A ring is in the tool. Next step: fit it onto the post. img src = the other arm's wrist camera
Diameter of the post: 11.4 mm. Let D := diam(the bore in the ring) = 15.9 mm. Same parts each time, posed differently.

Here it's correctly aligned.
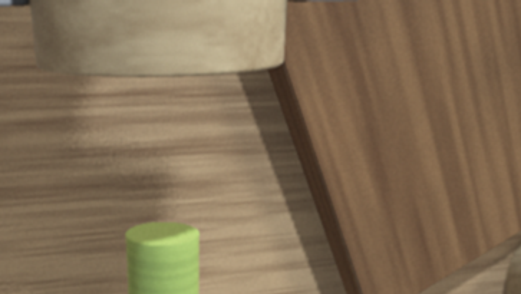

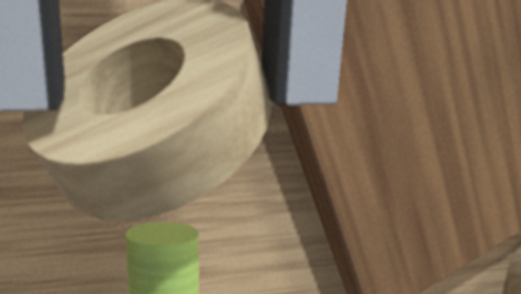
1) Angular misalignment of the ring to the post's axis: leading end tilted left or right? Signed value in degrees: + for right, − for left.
21

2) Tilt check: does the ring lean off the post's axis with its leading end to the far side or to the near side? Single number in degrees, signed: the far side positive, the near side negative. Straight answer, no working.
26

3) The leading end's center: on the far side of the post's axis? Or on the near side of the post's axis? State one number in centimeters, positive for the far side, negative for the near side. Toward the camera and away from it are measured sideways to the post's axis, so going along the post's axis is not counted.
0.27

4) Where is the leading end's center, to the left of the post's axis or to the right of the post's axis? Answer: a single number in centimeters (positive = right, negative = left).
-0.01
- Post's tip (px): (162, 233)

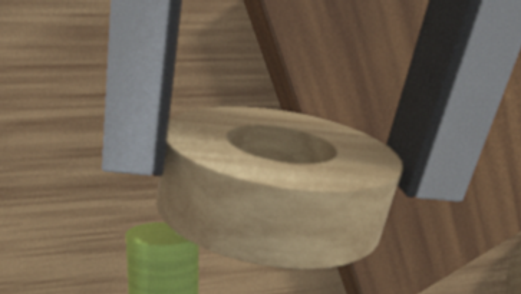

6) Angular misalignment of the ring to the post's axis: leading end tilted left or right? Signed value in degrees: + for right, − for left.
-7

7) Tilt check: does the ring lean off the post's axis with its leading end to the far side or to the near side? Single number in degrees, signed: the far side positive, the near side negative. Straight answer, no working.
7

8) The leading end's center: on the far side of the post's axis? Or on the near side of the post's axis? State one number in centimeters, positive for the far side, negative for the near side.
0.00

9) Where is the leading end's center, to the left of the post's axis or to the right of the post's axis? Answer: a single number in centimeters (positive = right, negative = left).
1.59
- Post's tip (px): (162, 233)

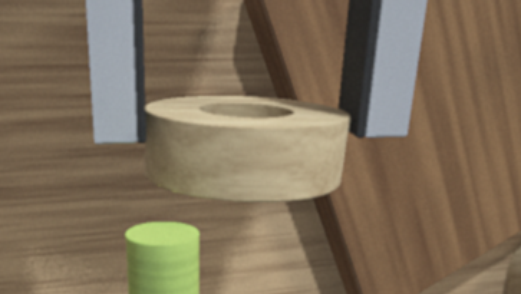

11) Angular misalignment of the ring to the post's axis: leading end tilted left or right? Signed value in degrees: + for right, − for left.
-2

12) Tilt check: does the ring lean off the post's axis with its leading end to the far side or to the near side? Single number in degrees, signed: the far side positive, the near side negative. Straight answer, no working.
0

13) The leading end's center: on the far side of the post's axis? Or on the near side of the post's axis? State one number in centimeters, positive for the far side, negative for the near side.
1.80

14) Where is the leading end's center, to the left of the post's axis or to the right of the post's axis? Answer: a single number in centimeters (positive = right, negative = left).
1.28
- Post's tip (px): (162, 233)

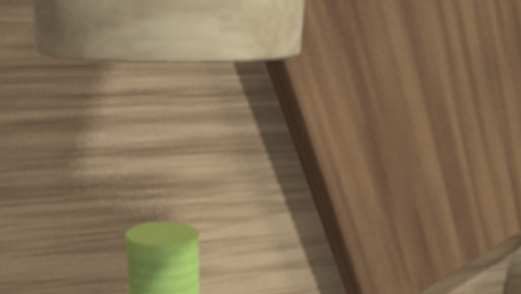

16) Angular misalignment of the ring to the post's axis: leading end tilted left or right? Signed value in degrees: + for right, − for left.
-1

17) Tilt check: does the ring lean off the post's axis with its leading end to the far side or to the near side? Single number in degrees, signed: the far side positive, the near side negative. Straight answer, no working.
0

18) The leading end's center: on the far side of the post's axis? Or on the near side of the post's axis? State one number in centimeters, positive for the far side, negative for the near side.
-0.56

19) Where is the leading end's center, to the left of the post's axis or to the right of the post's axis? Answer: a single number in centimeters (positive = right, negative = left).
0.11
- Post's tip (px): (162, 233)

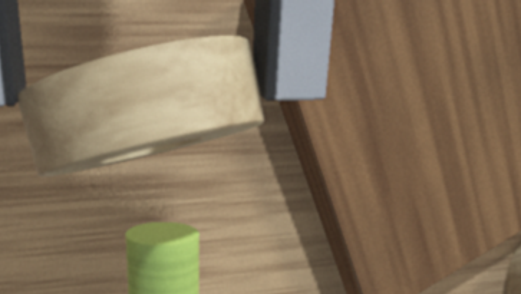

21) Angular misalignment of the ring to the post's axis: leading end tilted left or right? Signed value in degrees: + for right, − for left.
12

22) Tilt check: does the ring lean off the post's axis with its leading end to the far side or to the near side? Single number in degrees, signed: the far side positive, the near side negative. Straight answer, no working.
-14

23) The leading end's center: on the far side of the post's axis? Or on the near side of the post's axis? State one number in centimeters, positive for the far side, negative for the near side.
0.05

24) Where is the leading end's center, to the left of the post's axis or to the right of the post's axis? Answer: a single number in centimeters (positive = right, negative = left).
-0.15
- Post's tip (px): (162, 233)

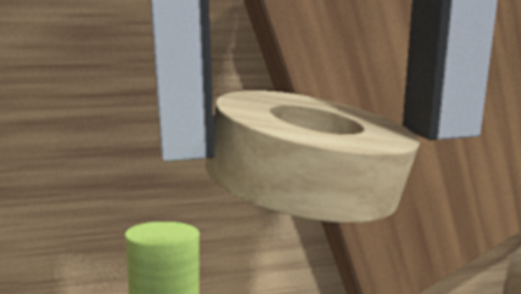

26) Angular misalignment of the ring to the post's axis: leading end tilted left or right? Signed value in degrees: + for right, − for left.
-10

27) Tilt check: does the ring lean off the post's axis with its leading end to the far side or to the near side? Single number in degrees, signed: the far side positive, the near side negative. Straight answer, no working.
4

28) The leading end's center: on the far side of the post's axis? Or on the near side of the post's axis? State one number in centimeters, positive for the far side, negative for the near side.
1.92

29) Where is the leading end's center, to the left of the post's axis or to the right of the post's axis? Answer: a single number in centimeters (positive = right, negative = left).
2.22
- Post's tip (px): (162, 233)

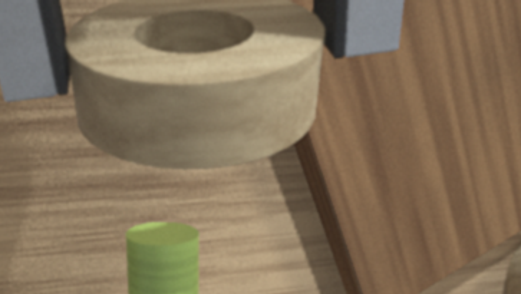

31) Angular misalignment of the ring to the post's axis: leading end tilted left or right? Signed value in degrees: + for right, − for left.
2

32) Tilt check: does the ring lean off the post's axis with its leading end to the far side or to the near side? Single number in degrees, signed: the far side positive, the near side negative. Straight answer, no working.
16

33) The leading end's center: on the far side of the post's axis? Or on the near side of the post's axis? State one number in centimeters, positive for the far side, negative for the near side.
0.02

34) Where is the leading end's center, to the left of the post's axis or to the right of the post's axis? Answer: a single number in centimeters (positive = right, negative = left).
0.49
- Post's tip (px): (162, 233)
